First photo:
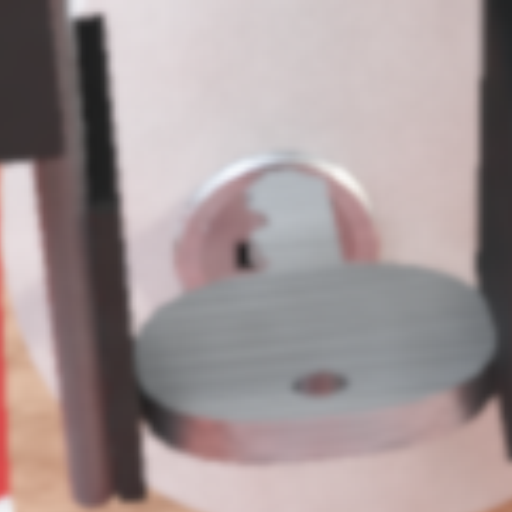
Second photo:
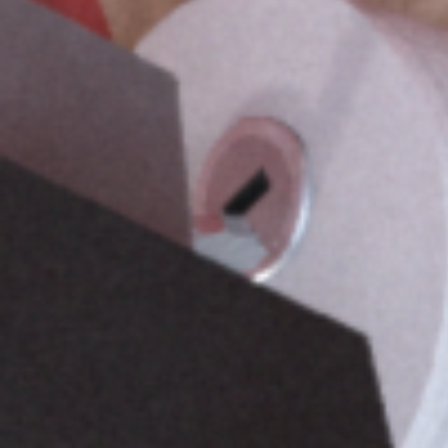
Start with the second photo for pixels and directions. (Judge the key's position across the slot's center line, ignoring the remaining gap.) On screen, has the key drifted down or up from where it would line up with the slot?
Down

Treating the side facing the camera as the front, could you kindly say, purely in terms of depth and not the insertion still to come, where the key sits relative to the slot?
In front of it

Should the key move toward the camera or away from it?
away

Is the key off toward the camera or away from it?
toward
